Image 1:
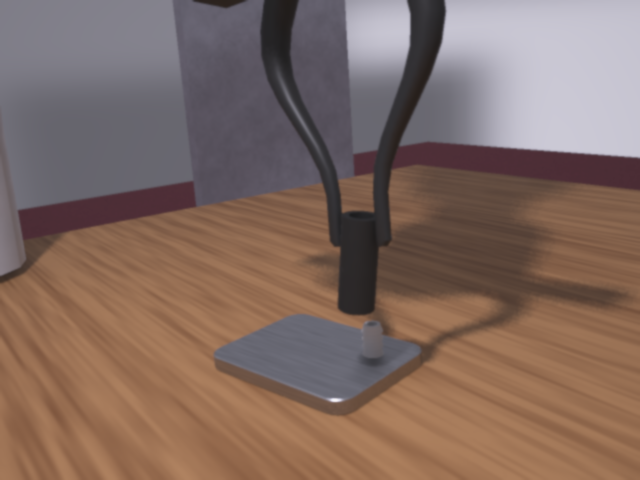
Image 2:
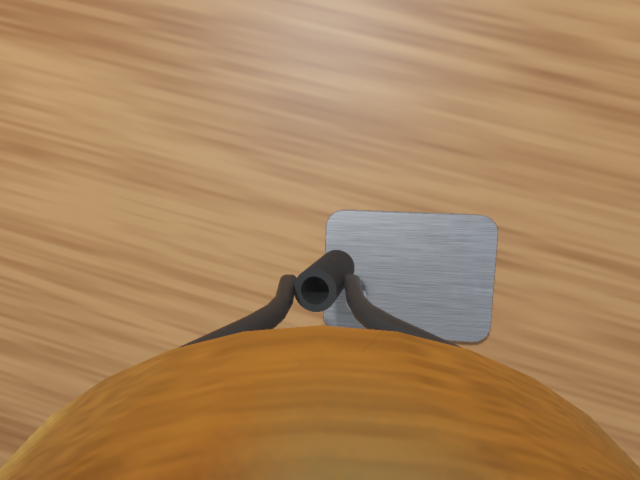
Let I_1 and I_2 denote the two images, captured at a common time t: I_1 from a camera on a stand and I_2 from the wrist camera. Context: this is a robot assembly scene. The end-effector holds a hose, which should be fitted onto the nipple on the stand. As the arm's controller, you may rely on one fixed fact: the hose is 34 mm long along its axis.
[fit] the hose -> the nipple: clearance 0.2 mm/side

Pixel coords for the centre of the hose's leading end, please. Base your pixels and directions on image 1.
(356, 308)
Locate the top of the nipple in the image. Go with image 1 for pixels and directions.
(371, 323)
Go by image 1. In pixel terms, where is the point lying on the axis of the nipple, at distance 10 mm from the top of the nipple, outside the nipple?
(370, 299)
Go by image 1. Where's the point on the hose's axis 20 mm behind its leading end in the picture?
(359, 255)
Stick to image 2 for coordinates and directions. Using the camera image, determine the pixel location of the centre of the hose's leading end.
(337, 267)
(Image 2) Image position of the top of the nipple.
(355, 304)
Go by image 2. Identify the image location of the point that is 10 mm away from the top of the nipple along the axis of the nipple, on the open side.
(354, 310)
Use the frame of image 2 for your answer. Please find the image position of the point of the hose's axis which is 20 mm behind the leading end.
(325, 279)
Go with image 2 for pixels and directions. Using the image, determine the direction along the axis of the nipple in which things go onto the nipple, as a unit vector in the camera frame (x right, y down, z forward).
[0.13, -0.11, 0.98]
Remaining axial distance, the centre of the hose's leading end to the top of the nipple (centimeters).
1.36 cm
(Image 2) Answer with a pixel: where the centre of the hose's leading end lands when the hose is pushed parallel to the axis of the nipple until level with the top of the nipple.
(340, 261)
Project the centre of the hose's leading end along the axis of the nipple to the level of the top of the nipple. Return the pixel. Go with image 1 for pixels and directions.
(357, 343)
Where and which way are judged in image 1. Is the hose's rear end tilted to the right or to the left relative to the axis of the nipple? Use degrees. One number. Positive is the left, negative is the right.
-6
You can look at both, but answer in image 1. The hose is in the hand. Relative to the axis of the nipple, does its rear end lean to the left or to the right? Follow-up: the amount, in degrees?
6° right
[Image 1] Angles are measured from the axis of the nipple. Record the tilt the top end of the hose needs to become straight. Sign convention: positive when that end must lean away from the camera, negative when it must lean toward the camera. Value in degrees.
2°
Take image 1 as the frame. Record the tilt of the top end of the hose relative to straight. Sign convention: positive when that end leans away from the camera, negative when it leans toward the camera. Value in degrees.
-2°
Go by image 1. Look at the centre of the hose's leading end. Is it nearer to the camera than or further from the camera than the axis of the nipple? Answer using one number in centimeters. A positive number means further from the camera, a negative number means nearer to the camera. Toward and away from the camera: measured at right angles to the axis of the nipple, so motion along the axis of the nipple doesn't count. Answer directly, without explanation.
-1.79
